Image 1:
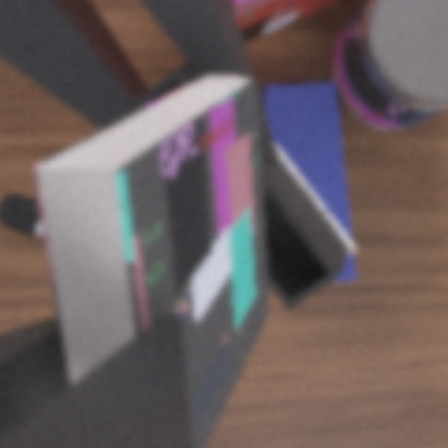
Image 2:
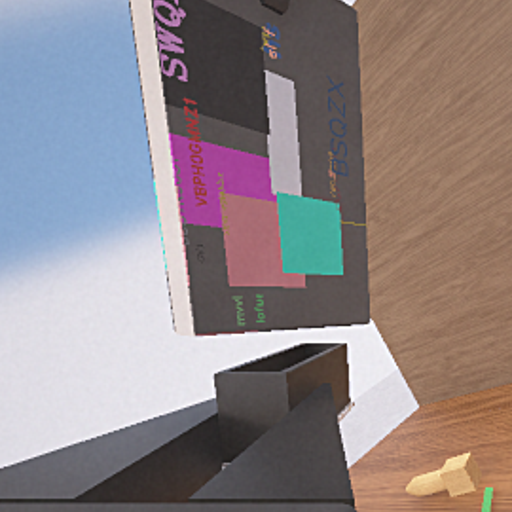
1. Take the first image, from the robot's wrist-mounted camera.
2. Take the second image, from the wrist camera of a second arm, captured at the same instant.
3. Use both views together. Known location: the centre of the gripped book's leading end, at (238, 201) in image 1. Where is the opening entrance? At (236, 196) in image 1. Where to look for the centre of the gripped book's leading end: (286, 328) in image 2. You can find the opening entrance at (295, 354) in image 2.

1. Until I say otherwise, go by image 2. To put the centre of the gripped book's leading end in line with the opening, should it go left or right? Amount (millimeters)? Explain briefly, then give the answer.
Tip at (286, 328), opening at (295, 354)
Gap along the axis ≈ 8.9 mm
Pushed straight in, it lands at (288, 354)
Its miss has a component of 6.6 px left
Scale that way ≈ 3.05 px/mm
Offset = 6.6 / 3.05 = 2.2 mm
Final answer: right, 2.2 mm
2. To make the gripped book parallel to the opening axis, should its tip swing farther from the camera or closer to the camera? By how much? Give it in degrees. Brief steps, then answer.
If it were straight, the gripped book would be seen about 86° from end-on
It's seen about 86° from end-on
Its tail end leans 86 - 86 = 0°
Final answer: 0°
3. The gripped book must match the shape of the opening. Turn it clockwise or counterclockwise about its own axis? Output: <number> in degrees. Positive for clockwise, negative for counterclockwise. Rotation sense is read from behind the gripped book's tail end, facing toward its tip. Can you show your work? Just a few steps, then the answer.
Across its tip, its midline runs from (186, 335) to (358, 323)
Matched to the opening, that would run from (243, 337) to (314, 322)
So it's rolled about 37° clockwise
Final answer: -37
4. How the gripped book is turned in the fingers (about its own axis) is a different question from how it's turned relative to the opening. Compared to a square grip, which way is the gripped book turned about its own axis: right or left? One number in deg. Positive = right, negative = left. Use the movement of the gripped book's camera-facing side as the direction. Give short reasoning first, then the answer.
Across its tip, its midline runs from (186, 335) to (358, 323)
Square in the fingers, that would run from (186, 335) to (358, 323)
So it's rolled about 0°
Final answer: 0
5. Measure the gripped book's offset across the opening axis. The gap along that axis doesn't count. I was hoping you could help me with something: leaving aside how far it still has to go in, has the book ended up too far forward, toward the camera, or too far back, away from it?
back
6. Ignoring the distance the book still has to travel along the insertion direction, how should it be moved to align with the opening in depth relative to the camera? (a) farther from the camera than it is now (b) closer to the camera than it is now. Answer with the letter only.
b
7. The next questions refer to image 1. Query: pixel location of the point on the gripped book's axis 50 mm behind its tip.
(191, 259)
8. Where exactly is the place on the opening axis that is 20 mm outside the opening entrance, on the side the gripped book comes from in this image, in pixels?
(219, 214)
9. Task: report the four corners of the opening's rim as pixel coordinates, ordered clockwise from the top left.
(135, 112), (176, 79), (330, 273), (290, 301)
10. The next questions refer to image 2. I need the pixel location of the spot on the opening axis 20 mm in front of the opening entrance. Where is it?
(290, 295)
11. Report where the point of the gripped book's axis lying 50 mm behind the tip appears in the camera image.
(273, 171)
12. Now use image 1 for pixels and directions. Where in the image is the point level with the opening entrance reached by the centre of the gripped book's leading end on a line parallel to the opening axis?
(245, 193)
